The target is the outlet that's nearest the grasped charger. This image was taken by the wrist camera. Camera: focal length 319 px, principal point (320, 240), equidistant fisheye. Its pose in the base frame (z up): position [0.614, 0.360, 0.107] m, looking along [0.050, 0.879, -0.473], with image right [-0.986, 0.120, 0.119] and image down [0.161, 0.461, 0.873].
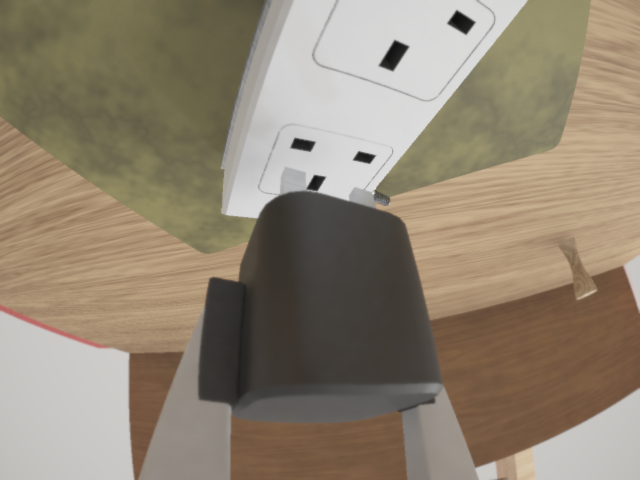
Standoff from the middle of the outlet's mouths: 1.38 cm
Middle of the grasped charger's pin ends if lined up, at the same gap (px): (329, 202)
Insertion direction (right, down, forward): [-0.12, -0.87, 0.47]
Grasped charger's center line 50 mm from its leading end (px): (324, 360)
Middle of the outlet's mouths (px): (323, 169)

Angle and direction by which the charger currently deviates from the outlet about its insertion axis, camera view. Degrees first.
2° clockwise

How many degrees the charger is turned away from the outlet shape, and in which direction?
2° clockwise
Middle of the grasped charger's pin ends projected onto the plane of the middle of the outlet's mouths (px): (311, 171)

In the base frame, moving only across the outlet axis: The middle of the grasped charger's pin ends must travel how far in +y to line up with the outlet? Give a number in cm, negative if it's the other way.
0.03

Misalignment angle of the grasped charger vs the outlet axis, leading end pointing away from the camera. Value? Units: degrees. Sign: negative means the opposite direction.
10

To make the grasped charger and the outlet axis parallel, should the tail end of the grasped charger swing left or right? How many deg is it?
Right, 3 deg

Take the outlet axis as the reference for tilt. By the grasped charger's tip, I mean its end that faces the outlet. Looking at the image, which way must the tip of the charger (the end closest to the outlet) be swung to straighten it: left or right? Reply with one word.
left

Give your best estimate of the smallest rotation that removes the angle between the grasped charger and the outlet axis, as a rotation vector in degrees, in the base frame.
[-10, -3, 0]
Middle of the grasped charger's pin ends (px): (315, 204)

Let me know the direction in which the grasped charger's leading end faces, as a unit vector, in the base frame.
[-0.05, 0.18, -0.98]
